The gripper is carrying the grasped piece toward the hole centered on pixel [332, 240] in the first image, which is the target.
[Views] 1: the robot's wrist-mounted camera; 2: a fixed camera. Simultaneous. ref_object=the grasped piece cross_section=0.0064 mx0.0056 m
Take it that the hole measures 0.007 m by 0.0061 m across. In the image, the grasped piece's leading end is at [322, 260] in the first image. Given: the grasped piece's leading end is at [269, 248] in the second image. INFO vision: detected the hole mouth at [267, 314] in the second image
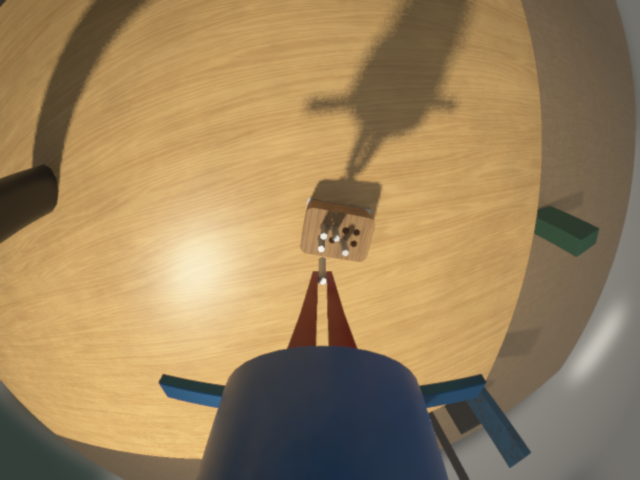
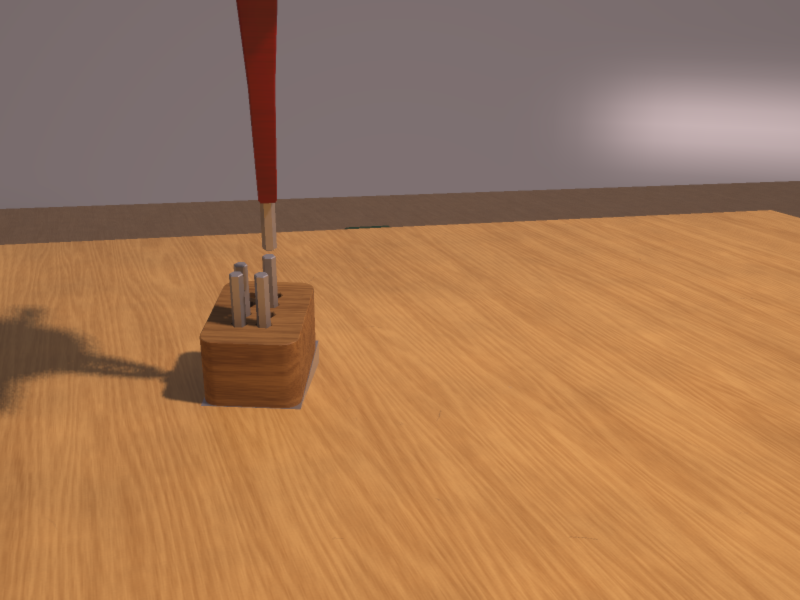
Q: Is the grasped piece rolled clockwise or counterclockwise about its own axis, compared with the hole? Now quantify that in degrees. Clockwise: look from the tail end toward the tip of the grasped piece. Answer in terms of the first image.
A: Hard to tell from this view: somewhere between 3° clockwise and 31° counterclockwise. I'd look again from closer, or from another side.
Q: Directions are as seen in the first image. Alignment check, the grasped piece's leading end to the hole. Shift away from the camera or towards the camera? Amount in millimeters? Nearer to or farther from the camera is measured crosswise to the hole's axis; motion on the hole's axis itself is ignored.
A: 2 mm towards
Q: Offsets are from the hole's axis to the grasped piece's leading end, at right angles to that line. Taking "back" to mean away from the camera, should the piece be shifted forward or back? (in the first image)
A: forward
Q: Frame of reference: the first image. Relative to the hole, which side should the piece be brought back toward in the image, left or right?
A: Right
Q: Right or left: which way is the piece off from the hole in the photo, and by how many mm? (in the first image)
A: Left, 9 mm
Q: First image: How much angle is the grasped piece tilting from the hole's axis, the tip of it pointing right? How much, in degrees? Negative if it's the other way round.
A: 0
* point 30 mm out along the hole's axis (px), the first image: [333, 253]
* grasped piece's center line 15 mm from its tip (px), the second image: [268, 216]
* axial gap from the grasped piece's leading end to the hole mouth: 37 mm
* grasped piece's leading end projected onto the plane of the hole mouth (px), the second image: [273, 323]
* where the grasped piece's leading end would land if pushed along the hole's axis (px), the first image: [322, 242]
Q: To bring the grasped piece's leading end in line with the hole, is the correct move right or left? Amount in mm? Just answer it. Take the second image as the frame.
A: 2 mm left
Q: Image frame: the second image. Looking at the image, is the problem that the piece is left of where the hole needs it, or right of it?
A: It's right of it.
